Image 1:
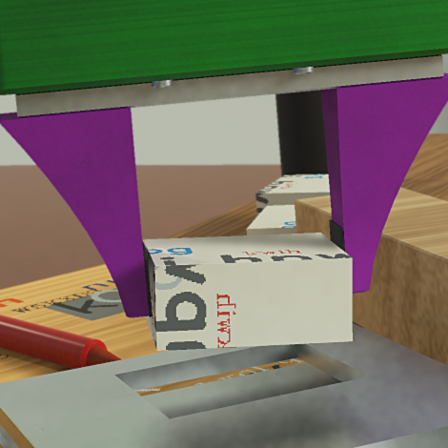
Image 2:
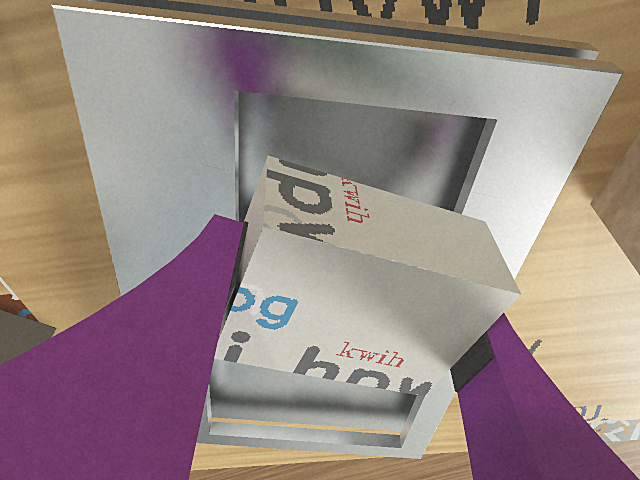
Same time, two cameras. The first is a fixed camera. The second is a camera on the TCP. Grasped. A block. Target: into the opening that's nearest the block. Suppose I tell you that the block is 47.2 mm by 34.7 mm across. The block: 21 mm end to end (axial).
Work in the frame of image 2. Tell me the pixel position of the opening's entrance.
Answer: (352, 189)
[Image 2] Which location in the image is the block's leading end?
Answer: (348, 252)
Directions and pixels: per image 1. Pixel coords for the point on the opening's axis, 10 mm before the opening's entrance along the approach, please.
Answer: (235, 338)
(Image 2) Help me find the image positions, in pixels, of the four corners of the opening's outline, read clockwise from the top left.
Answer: (234, 90), (497, 119), (442, 265), (235, 245)
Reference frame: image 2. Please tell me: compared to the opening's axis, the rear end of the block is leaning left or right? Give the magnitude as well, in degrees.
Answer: right, 4°
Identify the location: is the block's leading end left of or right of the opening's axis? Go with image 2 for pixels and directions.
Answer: left
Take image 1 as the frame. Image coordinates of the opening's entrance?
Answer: (238, 375)
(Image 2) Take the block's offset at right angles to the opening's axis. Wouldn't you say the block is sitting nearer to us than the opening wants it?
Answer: No
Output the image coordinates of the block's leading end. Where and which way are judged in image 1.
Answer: (244, 328)
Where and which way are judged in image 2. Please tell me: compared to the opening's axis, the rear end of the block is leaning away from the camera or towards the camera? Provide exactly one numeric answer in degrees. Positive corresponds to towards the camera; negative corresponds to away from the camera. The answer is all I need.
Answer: -1
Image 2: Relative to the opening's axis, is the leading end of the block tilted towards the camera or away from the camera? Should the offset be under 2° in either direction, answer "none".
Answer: none
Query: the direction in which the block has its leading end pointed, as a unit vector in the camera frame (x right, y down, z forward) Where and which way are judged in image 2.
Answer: [-0.05, -0.66, 0.75]
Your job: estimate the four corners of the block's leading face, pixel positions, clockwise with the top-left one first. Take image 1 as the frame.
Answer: (144, 316), (321, 308), (352, 341), (156, 351)
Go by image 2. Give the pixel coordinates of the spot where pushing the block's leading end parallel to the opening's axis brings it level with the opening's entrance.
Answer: (347, 213)
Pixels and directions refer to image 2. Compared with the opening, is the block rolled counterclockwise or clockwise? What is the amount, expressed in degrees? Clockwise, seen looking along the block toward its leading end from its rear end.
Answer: clockwise, 15°
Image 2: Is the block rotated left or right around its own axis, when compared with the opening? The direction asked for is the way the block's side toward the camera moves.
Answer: right
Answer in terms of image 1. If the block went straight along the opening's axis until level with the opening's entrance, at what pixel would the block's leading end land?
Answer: (248, 382)
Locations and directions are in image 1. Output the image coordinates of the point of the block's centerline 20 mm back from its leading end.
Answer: (243, 250)
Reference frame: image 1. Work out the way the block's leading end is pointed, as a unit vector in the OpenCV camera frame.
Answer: [0.02, 0.99, 0.13]
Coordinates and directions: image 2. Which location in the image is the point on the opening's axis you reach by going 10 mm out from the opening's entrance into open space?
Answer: (354, 215)
